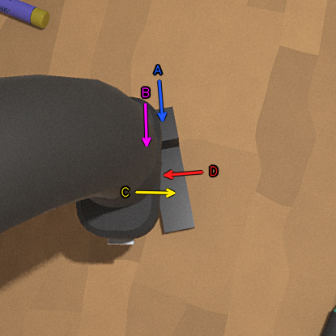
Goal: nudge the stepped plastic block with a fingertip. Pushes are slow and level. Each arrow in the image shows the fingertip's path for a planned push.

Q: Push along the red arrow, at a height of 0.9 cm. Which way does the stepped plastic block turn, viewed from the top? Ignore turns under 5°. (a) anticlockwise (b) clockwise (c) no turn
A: b

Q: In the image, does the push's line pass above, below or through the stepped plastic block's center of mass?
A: Below it

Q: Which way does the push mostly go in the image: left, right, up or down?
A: left
